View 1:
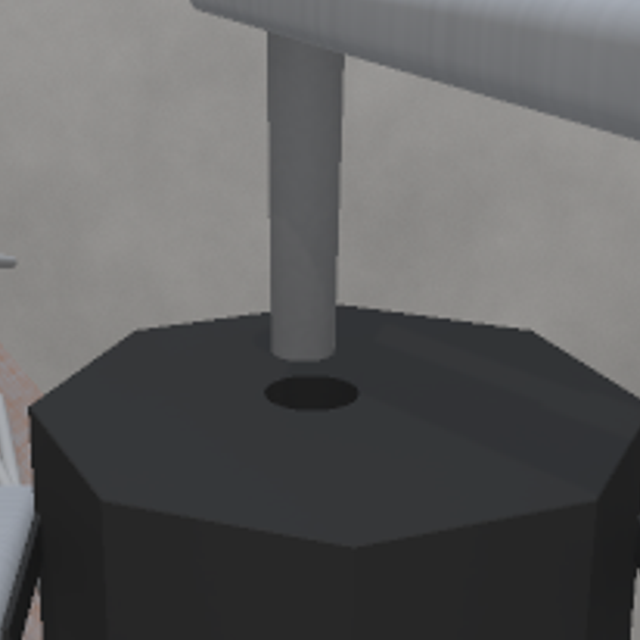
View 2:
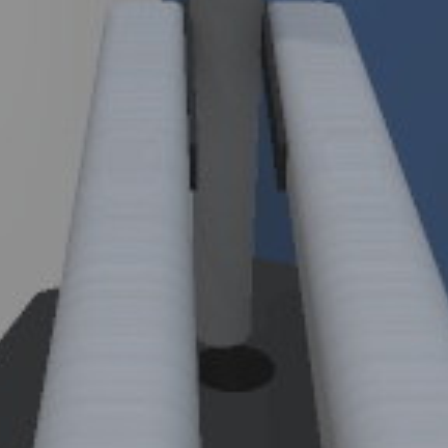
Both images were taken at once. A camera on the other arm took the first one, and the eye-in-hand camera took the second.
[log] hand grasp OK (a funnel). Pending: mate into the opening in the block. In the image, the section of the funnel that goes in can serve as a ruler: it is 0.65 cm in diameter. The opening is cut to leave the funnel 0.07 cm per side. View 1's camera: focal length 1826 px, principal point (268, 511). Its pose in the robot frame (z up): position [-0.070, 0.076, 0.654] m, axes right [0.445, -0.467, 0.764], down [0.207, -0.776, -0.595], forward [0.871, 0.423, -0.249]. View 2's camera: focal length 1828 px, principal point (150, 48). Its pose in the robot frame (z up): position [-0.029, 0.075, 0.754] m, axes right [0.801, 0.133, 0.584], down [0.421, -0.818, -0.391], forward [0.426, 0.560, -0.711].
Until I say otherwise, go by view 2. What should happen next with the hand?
Move the funnel 1 mm to the right. Then slide it straight in.
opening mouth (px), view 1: (311, 392)
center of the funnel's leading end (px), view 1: (303, 350)
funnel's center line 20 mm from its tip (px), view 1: (305, 106)
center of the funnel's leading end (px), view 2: (221, 331)
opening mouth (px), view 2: (232, 368)
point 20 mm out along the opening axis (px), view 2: (236, 179)
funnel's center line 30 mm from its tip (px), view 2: (225, 35)
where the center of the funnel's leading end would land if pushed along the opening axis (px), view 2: (221, 368)
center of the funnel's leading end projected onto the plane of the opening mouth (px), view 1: (302, 396)
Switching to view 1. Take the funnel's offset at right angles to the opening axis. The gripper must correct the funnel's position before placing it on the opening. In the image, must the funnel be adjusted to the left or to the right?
To the right
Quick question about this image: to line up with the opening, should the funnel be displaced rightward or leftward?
It should be displaced rightward.
